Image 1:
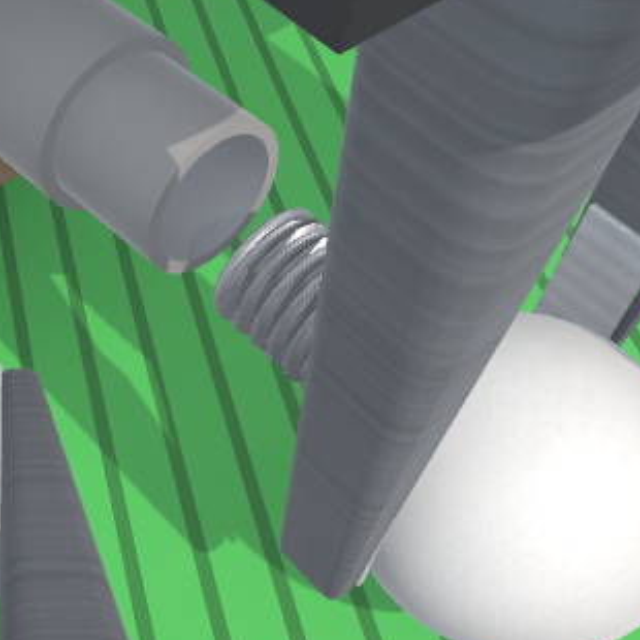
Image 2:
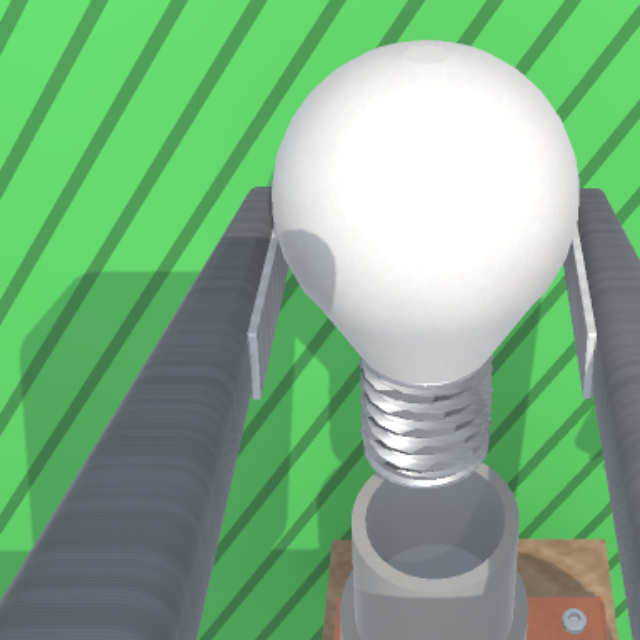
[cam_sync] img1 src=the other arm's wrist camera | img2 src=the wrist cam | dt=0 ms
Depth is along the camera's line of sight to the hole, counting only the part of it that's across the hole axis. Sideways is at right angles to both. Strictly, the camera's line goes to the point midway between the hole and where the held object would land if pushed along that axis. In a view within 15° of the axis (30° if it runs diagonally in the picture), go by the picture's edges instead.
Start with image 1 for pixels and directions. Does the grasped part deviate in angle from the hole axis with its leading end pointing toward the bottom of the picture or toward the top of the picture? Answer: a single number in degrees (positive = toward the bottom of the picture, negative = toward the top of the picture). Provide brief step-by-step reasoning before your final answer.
Leading end at [260, 259]
50 mm back along its center line: [606, 562]
If it were straight, that would be at [621, 537]
The difference has a component of 29.9 px toward the bottom of the picture
At about 9.96 px/mm, that's 29.9 / 9.96 = 3.0 mm
Its tail end leans asin(3.0 / 50) = 3° that way, so its leading end points toward the top of the picture
Answer: -3

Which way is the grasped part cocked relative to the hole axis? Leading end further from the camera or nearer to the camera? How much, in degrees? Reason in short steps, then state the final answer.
If it were straight, the grasped part would be seen about 63° from end-on
It's seen about 68° from end-on
Its tail end leans 68 - 63 = 5° further from the camera, so its leading end points nearer to the camera
Answer: 5° nearer

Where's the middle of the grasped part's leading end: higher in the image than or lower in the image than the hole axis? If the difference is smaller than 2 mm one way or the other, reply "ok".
Lower

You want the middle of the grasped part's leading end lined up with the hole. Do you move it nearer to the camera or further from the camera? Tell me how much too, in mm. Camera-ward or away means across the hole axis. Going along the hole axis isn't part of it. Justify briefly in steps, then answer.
Image 1: leading end at [260, 259], hole at [214, 199]
Image 2: leading end at [426, 444], hole at [435, 517]
Let g be the gap along the axis, d the offset away from image 1's camera, and s the offset downward in image 1
s ≈ 2.4 mm
In image 1 it looks 8.8 mm out along the axis: 0.87 g + 0.5 d = 8.8
In image 2 it looks -1.4 mm across the axis (right is positive): -0.64 d + 0.77 s = -1.4
Solving: g = 7.2 mm, d = 5.1 mm
Answer: 5.1 mm nearer

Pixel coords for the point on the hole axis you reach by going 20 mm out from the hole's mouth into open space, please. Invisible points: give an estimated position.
[338, 292]

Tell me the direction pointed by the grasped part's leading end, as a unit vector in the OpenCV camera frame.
[-0.62, -0.60, 0.50]

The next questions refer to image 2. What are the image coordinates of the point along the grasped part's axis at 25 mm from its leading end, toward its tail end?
[426, 285]

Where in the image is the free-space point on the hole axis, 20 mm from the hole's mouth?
[437, 406]

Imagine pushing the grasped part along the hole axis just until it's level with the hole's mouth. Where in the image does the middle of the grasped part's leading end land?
[425, 482]

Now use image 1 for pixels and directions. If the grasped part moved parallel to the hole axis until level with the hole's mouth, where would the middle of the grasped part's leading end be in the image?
[218, 227]

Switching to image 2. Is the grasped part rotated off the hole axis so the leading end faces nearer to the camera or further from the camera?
Nearer

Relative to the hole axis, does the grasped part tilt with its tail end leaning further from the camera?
Yes
